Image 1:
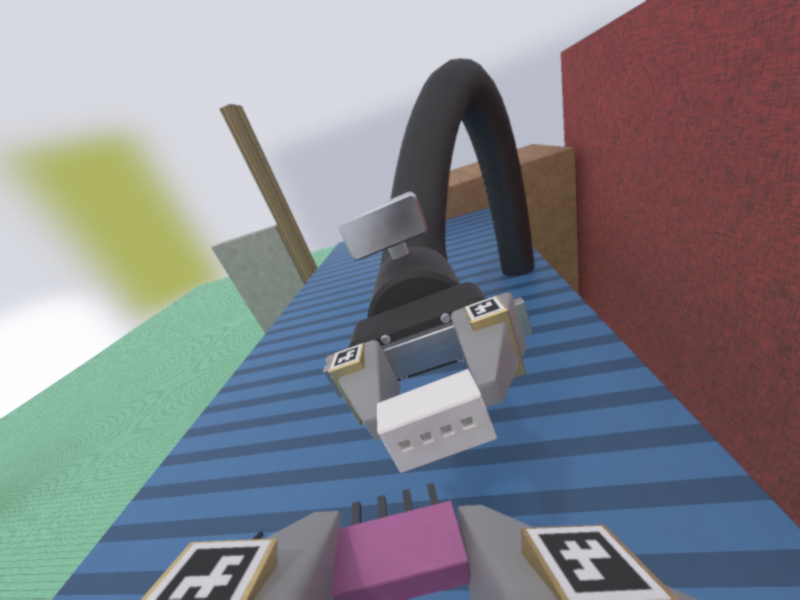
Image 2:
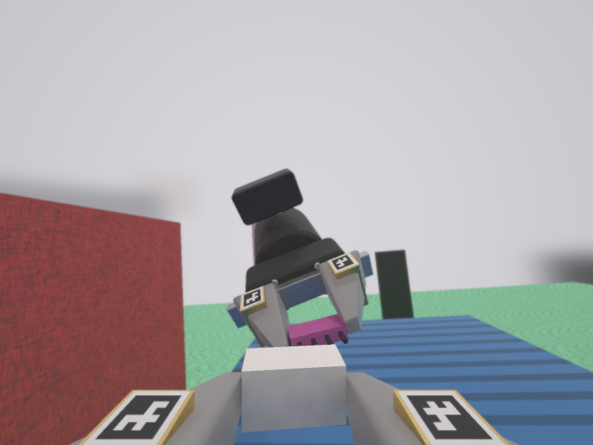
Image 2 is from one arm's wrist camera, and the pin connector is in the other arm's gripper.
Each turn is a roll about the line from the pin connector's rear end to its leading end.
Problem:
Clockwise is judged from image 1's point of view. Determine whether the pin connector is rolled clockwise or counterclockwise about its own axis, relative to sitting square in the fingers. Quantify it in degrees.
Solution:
Counterclockwise, 10 degrees

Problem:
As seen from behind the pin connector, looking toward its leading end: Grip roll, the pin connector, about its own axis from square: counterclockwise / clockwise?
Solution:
Counterclockwise

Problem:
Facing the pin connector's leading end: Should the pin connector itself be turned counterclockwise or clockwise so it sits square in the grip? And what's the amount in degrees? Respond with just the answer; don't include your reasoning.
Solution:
Counterclockwise, 10 degrees
